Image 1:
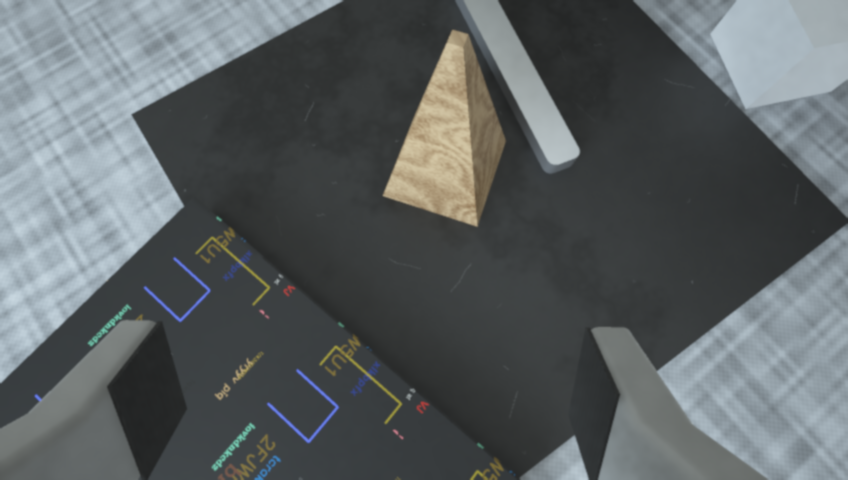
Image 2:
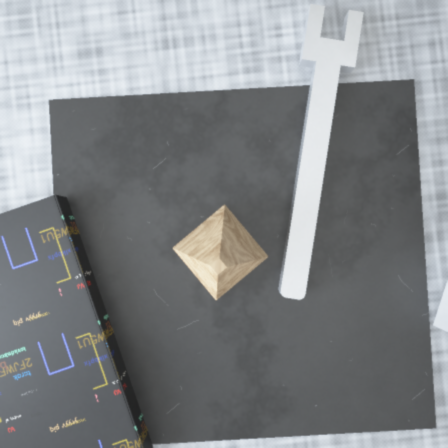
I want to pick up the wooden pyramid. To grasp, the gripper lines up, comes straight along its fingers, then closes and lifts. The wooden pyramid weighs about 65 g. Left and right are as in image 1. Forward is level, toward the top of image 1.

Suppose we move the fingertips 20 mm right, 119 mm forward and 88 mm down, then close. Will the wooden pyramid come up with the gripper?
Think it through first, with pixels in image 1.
Open fingertips: (352, 101) and (539, 103)
Their height above the table: 55 mm
Way in: clear.
The fingers overlap it by 32 mm from their tips.
Width at the pads: 34 mm
Once gripped, the pads press on it about 20° from head-on.
Weight: about 65 g
Center of mass: (447, 142)
The pads can hold that.
Answer: Yes.

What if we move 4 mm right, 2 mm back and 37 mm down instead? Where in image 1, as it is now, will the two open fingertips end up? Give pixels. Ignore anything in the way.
(253, 381) and (552, 385)

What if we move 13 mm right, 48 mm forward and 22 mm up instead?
(226, 104) and (654, 110)

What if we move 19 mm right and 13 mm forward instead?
(270, 303) and (656, 309)

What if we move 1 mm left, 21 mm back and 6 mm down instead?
(167, 471) and (570, 477)

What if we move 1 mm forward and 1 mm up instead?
(173, 362) and (577, 368)

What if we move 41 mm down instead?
(243, 374) and (534, 379)

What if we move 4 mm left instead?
(155, 366) and (555, 372)
